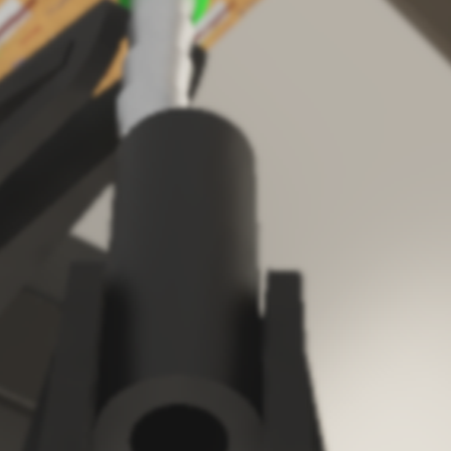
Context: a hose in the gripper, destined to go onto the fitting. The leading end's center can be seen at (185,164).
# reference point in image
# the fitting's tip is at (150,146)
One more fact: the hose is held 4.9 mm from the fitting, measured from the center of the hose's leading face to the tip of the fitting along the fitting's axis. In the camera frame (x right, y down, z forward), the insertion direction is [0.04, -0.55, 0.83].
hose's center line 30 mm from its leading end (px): (180,392)
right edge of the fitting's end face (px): (179,148)
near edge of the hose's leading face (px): (190,105)
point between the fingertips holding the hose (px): (185,291)
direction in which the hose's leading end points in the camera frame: [0.01, -0.52, 0.85]
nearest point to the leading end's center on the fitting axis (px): (147,179)
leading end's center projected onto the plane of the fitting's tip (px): (187,132)
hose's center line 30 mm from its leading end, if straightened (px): (170,404)
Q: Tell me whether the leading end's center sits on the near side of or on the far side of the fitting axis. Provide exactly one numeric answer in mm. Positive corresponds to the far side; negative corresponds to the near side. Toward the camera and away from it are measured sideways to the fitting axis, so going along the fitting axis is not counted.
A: -1.8
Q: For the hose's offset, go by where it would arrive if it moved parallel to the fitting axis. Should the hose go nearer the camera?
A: No
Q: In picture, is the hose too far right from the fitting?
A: Yes
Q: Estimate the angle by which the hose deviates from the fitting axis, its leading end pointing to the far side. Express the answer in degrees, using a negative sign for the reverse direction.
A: 2
